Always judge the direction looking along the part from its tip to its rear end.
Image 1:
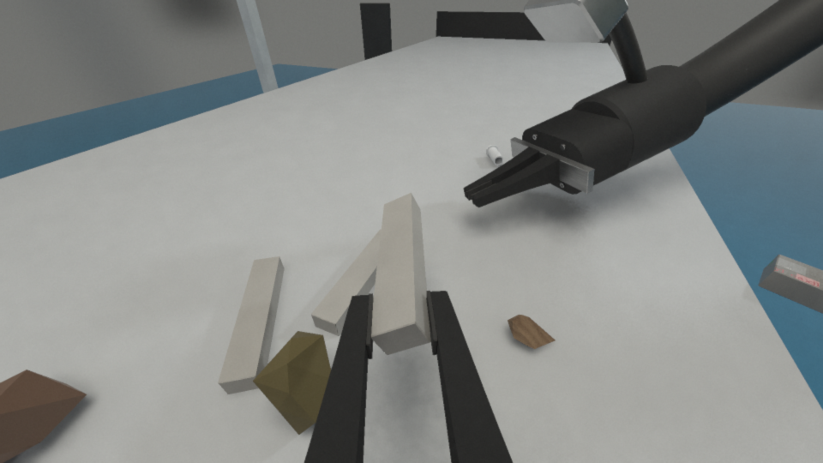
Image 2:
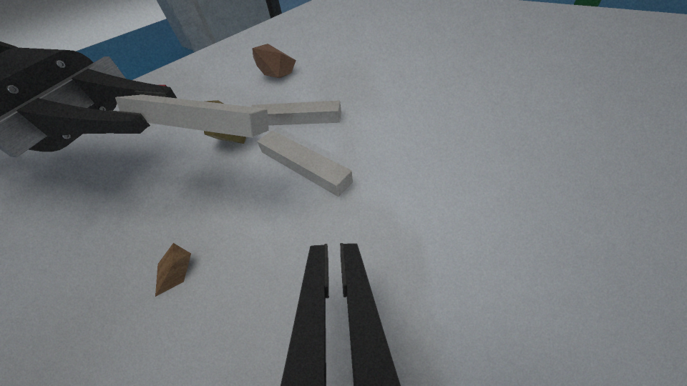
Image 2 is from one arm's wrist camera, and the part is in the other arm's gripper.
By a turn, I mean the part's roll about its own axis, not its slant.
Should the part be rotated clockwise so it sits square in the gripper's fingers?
no
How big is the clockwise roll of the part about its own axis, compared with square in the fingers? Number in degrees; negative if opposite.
25
